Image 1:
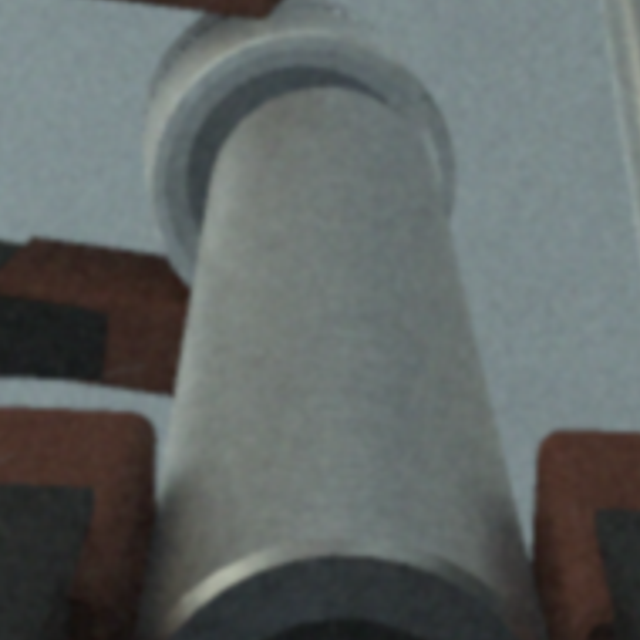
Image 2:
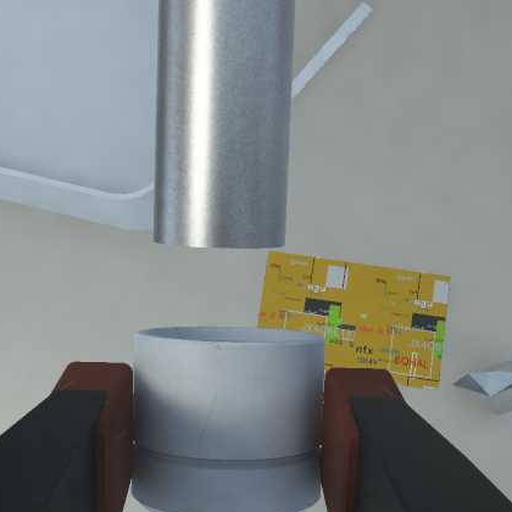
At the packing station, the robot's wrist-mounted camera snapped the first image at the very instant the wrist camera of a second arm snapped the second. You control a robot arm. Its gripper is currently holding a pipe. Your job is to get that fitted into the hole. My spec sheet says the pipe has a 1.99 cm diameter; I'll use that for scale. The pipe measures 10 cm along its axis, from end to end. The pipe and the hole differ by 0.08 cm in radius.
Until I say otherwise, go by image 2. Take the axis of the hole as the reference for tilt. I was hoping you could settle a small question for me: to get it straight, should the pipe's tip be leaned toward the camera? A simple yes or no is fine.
Yes
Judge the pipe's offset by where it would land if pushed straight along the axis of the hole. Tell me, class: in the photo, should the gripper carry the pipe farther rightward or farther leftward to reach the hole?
It should carry it farther rightward.
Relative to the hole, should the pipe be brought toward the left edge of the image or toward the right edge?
It should be brought toward the right edge.
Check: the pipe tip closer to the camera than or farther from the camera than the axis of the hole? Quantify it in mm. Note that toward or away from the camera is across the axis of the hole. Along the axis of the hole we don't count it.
0.3 mm farther
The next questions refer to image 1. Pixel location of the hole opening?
(303, 184)
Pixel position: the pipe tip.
(324, 200)
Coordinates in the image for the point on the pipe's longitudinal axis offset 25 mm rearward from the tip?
(327, 280)
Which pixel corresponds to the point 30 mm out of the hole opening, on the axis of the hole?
(339, 273)
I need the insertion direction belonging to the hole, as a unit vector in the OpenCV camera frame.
[-0.09, -0.24, 0.97]
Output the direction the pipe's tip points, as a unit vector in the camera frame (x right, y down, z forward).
[0.01, -0.24, 0.97]
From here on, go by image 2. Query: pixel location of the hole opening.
(229, 333)
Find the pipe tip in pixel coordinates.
(219, 242)
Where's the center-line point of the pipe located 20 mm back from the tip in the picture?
(223, 107)
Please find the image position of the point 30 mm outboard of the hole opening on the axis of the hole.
(234, 133)
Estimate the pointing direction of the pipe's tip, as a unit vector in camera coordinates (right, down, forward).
[-0.04, 0.99, 0.13]
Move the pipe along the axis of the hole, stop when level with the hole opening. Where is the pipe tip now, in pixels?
(217, 333)
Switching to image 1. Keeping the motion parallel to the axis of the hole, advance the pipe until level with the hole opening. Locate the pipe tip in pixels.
(308, 164)
